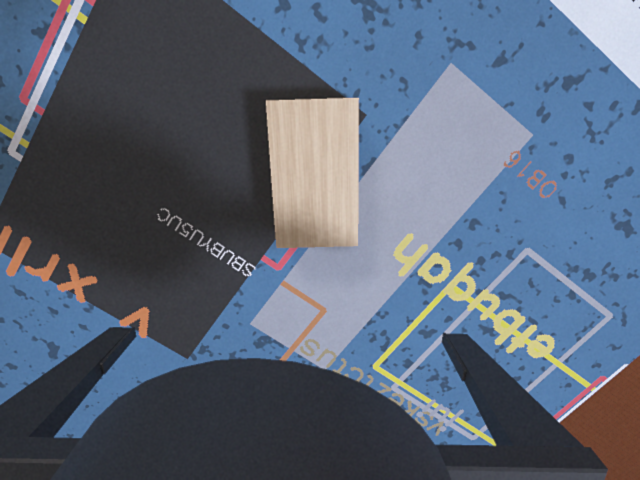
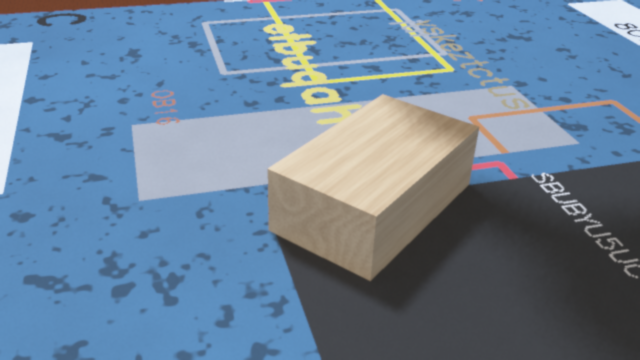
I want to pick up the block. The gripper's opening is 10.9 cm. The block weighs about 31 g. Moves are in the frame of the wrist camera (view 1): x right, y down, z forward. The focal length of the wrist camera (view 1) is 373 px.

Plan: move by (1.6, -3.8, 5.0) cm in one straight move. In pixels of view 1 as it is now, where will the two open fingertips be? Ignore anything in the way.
(219, 229) and (441, 234)

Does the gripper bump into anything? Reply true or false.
false

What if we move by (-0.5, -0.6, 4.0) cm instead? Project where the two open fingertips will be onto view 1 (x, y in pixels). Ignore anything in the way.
(168, 296) and (403, 301)

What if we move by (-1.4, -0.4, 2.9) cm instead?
(137, 306) and (388, 310)
